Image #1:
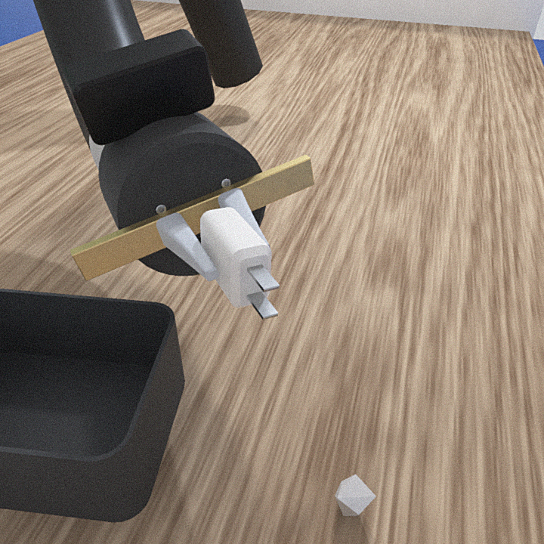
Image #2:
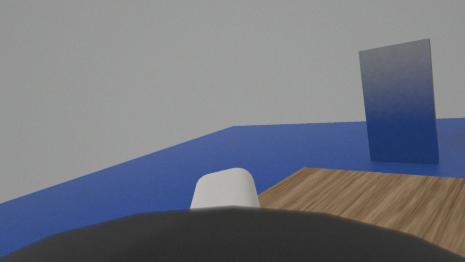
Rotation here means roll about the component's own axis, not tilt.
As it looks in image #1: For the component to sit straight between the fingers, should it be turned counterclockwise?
Yes

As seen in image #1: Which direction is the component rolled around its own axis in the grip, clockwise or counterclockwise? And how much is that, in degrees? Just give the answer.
Clockwise, 14 deg
